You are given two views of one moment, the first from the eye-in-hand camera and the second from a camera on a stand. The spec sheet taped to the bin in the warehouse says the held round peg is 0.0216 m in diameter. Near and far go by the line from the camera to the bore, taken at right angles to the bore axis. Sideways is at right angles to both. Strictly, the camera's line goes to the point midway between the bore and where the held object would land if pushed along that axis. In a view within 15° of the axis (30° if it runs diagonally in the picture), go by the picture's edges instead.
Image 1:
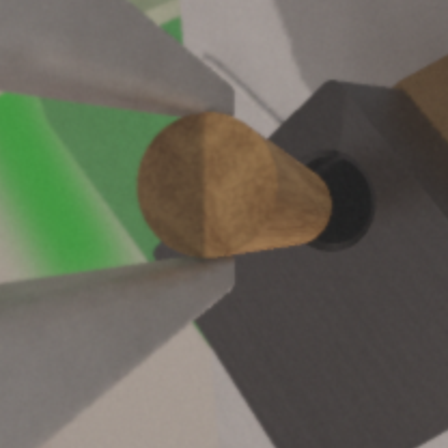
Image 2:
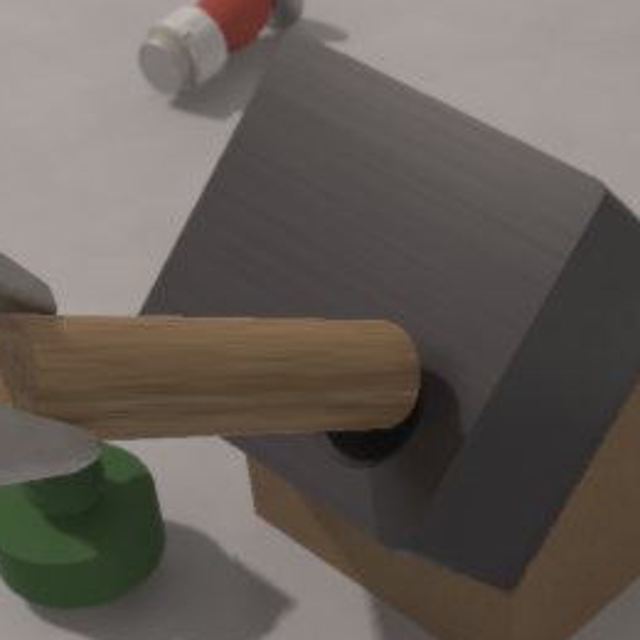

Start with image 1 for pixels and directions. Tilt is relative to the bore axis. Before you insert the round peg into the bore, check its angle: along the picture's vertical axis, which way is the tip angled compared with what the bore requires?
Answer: Down
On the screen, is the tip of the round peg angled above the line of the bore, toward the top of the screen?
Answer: No
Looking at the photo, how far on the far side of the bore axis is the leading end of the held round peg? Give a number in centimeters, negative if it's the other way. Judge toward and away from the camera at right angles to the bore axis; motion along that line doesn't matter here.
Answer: 0.77
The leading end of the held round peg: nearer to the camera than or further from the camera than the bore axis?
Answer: Further
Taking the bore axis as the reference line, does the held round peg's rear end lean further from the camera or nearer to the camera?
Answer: Nearer
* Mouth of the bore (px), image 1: (326, 200)
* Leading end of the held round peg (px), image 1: (291, 205)
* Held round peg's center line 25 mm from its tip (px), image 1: (276, 201)
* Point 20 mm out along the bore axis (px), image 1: (293, 208)
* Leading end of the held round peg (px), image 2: (381, 374)
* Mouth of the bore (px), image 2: (366, 401)
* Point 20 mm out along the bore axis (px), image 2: (315, 376)
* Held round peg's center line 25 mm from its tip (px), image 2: (290, 376)
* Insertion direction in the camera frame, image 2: [0.47, 0.09, 0.88]
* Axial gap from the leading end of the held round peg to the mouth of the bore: 0.61 cm
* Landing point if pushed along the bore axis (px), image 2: (396, 382)
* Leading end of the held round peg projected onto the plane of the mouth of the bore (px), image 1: (301, 203)
